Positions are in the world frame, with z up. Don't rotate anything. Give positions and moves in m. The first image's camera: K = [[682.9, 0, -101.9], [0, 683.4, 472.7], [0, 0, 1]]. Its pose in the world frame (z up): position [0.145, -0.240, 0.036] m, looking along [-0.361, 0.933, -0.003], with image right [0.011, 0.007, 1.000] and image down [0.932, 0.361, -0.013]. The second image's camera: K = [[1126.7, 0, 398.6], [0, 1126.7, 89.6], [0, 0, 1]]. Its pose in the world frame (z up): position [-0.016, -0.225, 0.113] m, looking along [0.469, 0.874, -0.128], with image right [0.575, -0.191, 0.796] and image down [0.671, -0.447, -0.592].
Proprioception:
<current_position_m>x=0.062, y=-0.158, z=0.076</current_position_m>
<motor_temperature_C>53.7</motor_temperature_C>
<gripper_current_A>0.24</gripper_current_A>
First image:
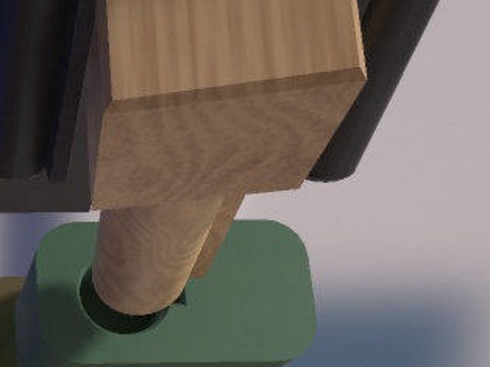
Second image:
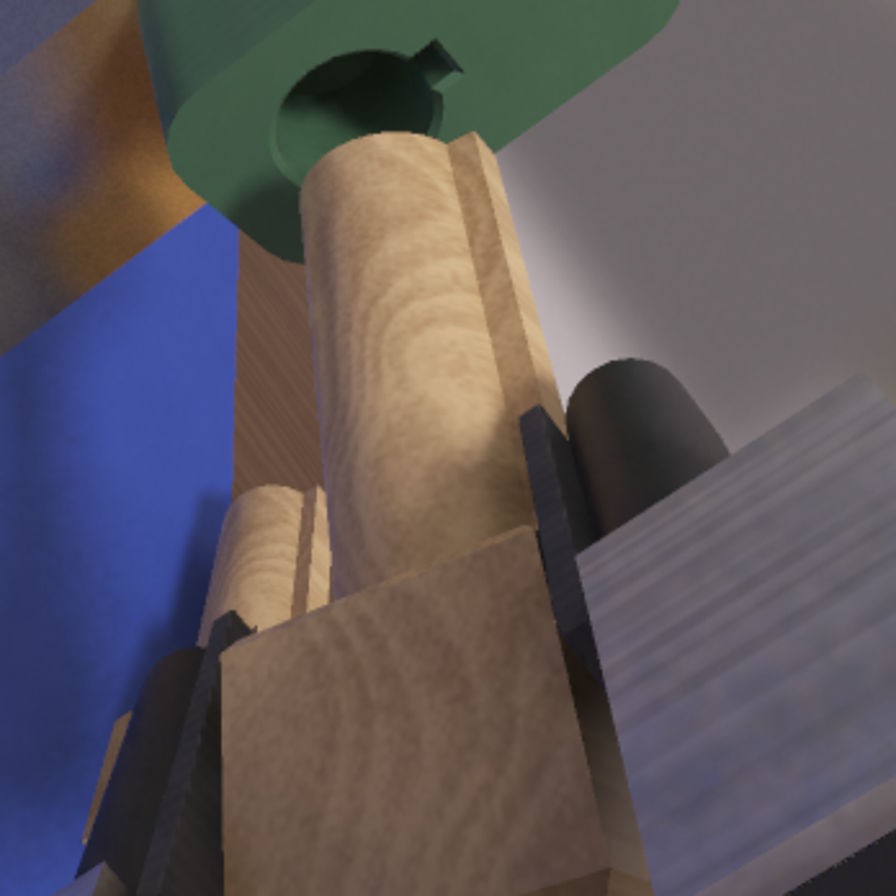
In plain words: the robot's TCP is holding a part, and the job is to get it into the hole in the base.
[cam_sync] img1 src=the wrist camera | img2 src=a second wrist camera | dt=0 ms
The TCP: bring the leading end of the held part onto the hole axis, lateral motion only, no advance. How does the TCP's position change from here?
x=-0.001, y=0.000, z=0.000
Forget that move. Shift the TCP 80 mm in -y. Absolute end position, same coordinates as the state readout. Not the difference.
x=0.062, y=-0.238, z=0.076
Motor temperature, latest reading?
53.7 C
